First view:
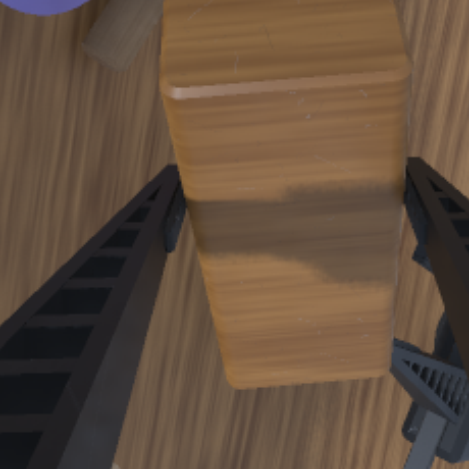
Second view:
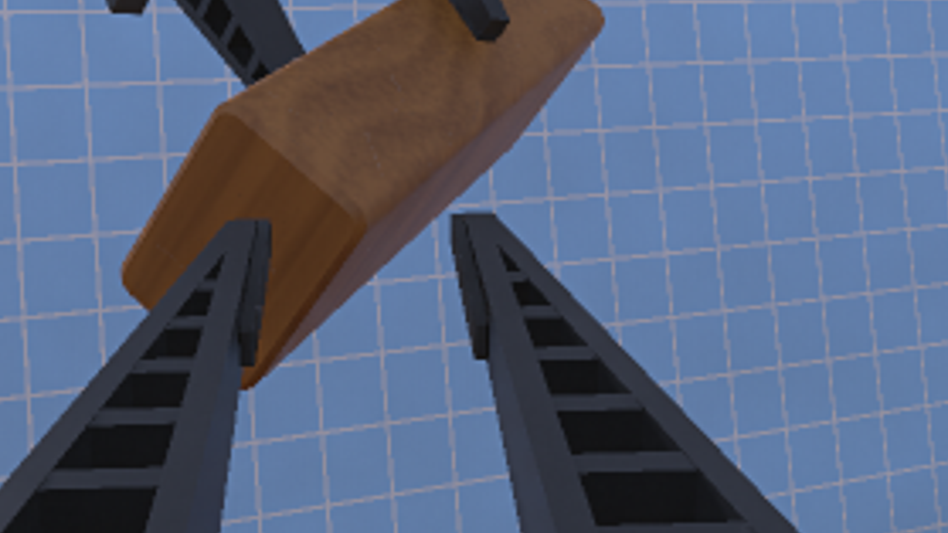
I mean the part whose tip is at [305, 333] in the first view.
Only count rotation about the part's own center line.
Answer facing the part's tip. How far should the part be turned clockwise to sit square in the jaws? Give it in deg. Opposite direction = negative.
-2.7

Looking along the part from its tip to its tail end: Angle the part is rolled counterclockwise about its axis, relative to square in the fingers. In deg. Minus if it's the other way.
-2.7

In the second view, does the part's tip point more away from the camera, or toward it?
toward

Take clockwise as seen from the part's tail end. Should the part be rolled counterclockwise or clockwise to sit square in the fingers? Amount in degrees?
2.7 deg clockwise

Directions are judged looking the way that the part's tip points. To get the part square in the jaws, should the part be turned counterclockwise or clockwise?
clockwise
